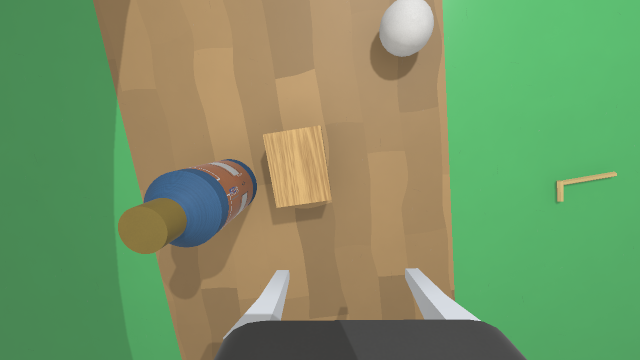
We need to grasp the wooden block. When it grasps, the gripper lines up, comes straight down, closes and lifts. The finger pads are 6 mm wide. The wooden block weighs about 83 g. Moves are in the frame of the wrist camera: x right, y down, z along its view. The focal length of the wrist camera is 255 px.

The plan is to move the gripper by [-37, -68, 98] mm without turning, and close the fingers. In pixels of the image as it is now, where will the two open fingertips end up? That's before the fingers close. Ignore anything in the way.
[263, 166] and [332, 164]

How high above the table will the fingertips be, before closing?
23 mm

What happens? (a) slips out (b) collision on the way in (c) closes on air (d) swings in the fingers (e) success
e

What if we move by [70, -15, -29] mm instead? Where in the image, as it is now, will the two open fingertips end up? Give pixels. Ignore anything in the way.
[429, 264] and [575, 262]

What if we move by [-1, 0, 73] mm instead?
[298, 242] and [375, 241]

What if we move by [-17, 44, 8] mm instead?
[263, 339] and [372, 339]

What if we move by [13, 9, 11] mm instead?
[311, 281] and [419, 280]

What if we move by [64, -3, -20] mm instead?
[411, 282] and [547, 281]

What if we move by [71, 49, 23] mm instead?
[398, 334] and [499, 333]

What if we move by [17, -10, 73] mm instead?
[319, 231] and [396, 230]

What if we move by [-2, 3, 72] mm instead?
[297, 246] and [375, 245]
